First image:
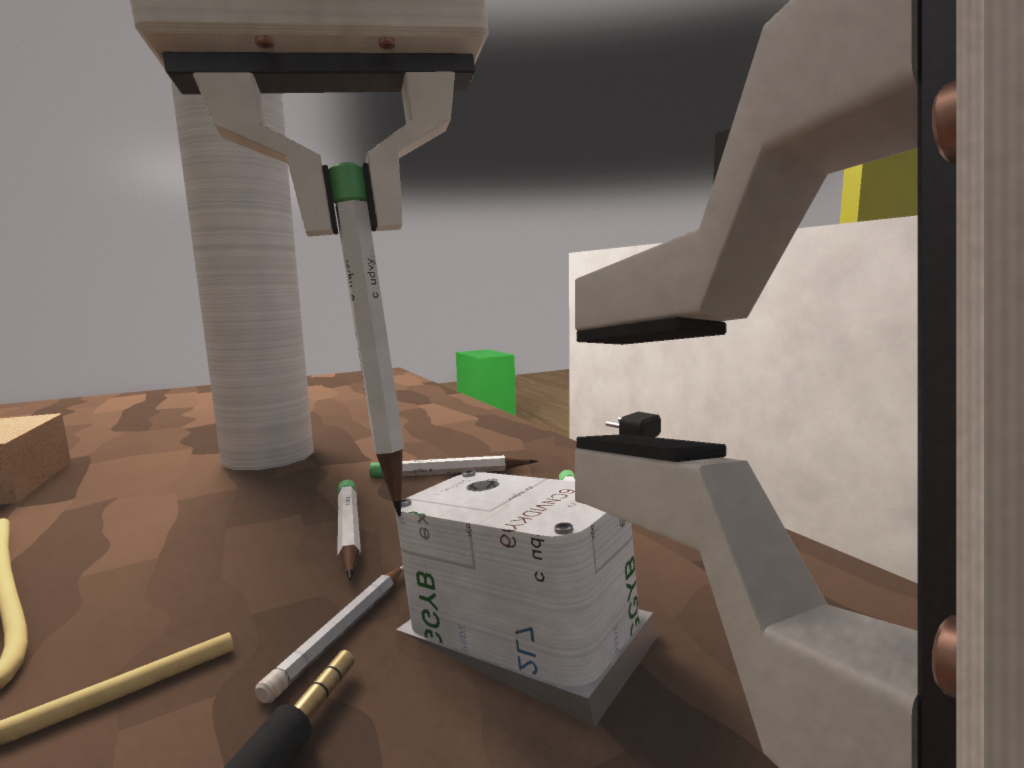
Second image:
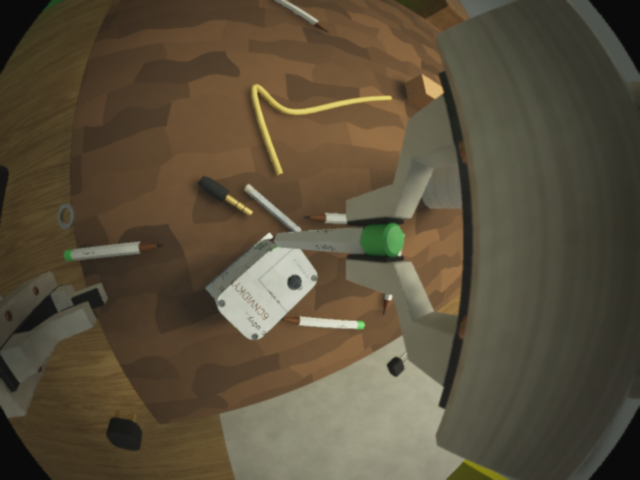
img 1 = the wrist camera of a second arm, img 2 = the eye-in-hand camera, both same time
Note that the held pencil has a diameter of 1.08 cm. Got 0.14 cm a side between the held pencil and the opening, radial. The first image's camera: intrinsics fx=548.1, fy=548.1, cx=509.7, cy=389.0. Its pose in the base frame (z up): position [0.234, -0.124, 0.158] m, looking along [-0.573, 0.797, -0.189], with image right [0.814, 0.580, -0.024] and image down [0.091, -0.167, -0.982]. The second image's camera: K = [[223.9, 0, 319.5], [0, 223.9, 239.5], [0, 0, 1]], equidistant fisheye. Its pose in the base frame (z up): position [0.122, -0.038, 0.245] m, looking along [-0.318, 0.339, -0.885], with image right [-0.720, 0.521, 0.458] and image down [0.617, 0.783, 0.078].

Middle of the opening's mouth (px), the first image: (482, 485)
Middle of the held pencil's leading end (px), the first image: (399, 516)
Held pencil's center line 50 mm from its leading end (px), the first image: (377, 374)
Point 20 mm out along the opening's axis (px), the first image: (477, 437)
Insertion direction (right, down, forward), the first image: [0.11, 0.99, 0.13]
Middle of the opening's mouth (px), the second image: (294, 282)
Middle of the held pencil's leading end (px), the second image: (269, 240)
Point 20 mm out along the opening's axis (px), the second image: (306, 287)
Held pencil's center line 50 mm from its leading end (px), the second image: (298, 240)
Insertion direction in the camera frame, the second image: [-0.53, -0.01, 0.85]
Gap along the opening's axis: 1.6 mm
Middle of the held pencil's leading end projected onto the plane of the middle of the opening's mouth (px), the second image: (268, 239)
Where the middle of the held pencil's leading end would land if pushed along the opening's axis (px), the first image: (400, 520)

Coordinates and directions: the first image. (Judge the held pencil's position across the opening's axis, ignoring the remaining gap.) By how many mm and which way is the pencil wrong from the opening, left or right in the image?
32.1 mm left

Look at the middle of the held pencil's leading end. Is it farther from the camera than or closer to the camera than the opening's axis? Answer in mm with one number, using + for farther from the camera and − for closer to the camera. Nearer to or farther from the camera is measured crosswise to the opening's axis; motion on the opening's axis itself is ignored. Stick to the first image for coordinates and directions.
-26.0

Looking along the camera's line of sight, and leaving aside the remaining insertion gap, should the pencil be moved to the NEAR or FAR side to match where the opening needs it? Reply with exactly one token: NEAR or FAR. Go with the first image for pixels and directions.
FAR
